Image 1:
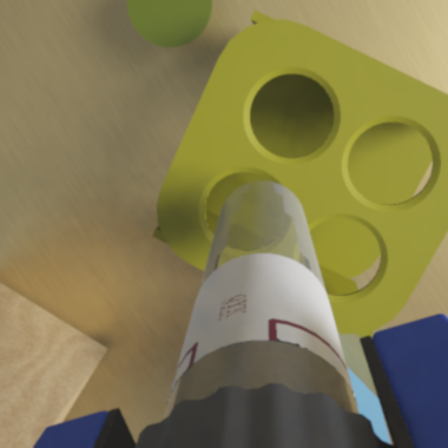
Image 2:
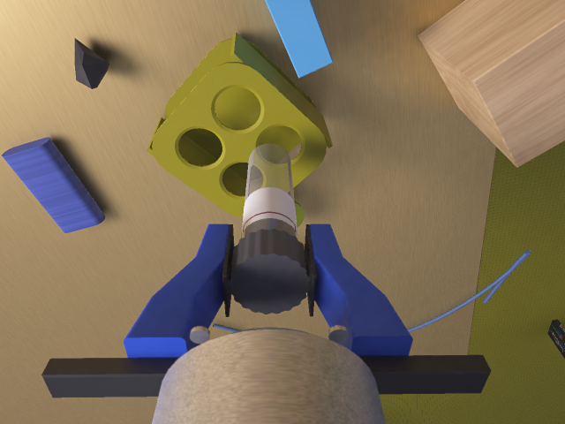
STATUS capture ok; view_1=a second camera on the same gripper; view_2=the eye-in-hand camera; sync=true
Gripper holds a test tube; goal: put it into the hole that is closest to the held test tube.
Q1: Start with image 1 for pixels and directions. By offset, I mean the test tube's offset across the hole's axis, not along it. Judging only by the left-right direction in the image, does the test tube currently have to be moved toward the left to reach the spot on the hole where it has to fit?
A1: Yes
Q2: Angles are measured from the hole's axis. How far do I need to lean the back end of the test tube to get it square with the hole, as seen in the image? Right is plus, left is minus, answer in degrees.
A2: -4.7°
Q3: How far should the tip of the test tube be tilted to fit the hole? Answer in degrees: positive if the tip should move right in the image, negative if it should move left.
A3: +4.7°
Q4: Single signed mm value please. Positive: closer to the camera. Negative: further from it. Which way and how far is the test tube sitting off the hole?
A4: 4
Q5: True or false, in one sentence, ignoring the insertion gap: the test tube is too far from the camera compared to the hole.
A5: False, it is not too far from the camera.
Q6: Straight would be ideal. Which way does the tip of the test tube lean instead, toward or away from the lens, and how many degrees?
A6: Toward the lens, 2.6°
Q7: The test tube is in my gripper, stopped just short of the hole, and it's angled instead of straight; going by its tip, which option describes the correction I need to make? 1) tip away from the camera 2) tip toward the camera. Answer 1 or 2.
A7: 1
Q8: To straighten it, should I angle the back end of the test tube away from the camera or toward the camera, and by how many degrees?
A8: Toward the camera, 2.6 degrees
